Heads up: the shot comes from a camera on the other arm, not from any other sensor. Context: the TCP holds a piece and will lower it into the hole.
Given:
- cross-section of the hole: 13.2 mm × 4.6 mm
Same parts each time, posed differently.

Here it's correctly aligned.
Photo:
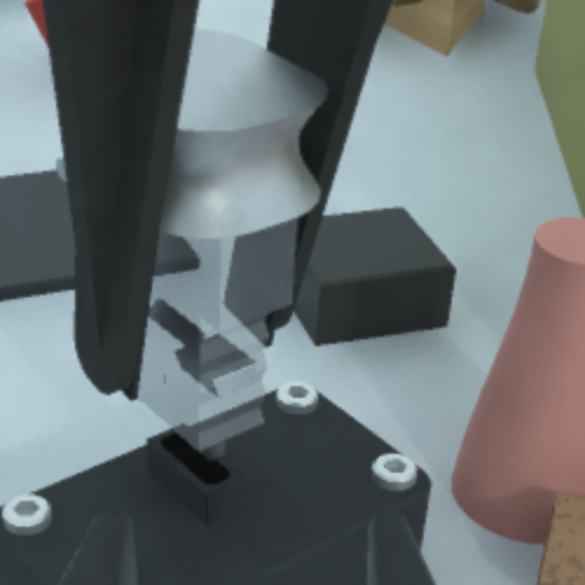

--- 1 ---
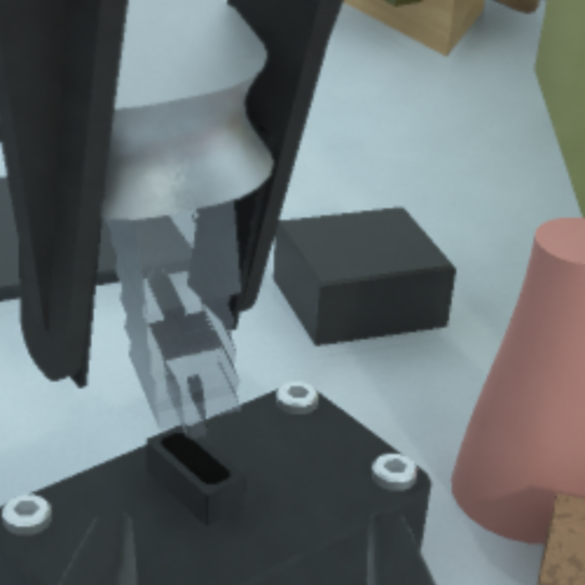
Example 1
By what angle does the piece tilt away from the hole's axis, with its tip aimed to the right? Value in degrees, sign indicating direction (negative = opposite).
6
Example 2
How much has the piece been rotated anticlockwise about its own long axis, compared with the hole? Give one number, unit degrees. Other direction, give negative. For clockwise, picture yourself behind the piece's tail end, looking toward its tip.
-20
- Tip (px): (187, 413)
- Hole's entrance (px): (195, 458)
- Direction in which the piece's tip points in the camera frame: [0.04, 0.75, 0.66]
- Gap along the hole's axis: 9.8 mm

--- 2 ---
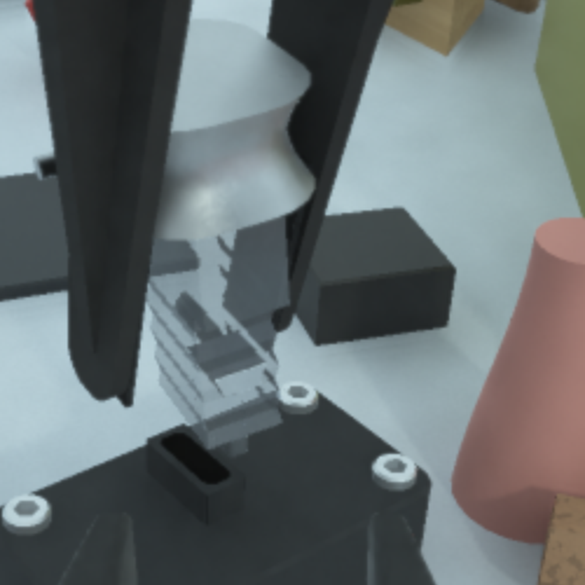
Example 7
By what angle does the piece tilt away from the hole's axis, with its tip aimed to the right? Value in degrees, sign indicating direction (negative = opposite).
6
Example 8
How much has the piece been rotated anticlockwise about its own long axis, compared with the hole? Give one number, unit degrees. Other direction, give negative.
-12
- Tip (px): (222, 433)
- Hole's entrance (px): (195, 458)
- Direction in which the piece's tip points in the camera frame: [0.05, 0.77, 0.63]
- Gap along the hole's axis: 5.7 mm

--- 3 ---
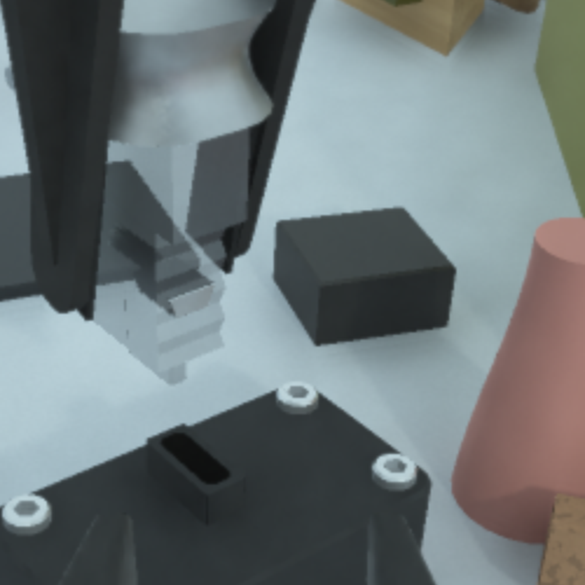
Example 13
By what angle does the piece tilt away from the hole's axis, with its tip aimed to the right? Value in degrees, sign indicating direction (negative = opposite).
0
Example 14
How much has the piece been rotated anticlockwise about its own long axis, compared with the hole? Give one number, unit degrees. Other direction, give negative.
1
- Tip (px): (156, 365)
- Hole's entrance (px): (195, 458)
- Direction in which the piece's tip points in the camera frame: [-0.05, 0.79, 0.61]
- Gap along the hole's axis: 11.6 mm

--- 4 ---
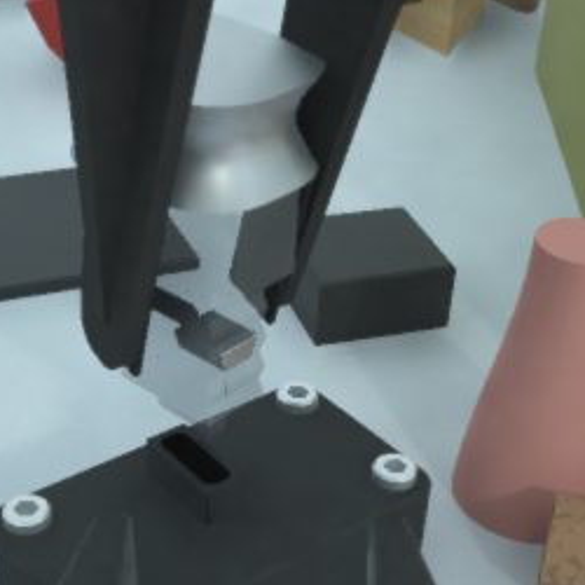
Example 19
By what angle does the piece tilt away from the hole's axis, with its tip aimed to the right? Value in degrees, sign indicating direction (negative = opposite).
0
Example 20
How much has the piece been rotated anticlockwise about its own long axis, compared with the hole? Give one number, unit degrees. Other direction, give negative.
11
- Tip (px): (191, 415)
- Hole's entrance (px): (195, 458)
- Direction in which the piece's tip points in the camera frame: [-0.06, 0.79, 0.61]
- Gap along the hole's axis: 5.1 mm

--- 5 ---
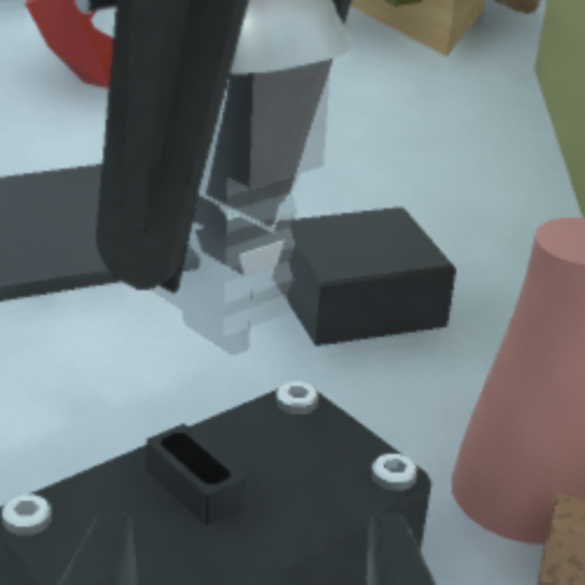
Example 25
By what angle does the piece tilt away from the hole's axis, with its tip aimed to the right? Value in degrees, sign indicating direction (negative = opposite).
0
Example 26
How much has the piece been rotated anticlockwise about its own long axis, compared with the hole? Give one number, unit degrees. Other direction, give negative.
2
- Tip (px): (215, 336)
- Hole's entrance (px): (195, 458)
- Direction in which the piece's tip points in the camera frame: [-0.05, 0.83, 0.56]
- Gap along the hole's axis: 21.8 mm
